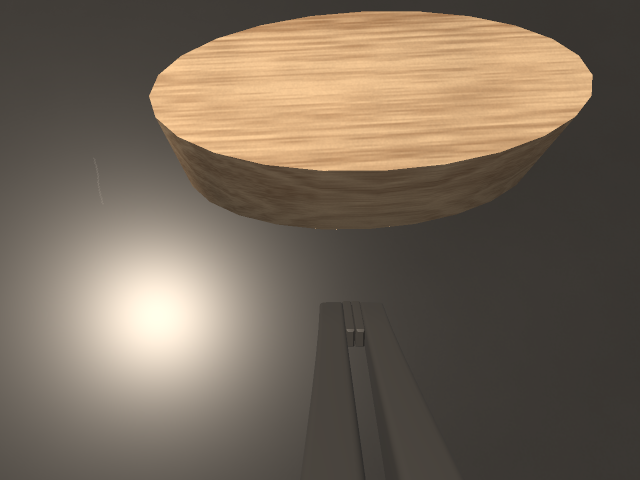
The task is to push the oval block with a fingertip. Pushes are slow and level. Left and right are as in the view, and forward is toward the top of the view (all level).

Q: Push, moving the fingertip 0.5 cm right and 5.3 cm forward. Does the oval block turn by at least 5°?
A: No
